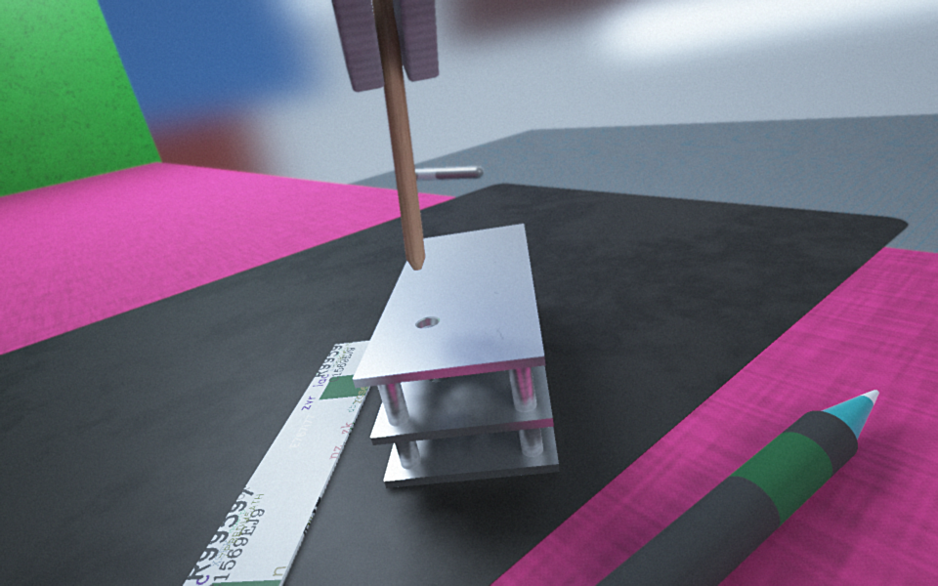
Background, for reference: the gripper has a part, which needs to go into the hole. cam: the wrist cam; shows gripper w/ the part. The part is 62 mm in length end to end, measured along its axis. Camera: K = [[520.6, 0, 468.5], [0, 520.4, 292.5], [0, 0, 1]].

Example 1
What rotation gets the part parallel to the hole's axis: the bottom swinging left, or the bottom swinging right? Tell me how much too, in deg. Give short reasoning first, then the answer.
Bottom at [417, 269]
50 mm back along its center line: [387, 33]
If it were straight, that would be at [364, 34]
The difference has a component of 23.4 px right
At about 5.03 px/mm, that's 23.4 / 5.03 = 4.7 mm
Its back end leans asin(4.7 / 50) = 5° that way, so its bottom points left
So: 5° right

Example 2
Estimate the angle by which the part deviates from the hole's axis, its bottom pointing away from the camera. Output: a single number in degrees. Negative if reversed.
-4

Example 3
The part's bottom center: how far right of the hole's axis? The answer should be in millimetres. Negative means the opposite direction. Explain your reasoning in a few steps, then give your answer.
Bottom at [417, 269], hole at [427, 322]
Gap along the axis ≈ 14.3 mm
Pushed straight in, it lands at [429, 323]
Its miss has a component of 1.9 px right
Scale that way ≈ 4.1 px/mm
Offset = 1.9 / 4.1 = 0.5 mm
So: 0.5
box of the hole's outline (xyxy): [416, 317, 438, 327]
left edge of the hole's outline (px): [416, 325]
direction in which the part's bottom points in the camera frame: [0.09, 0.94, 0.32]
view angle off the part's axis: 74°
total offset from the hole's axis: 0.9 mm
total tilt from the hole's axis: 6°
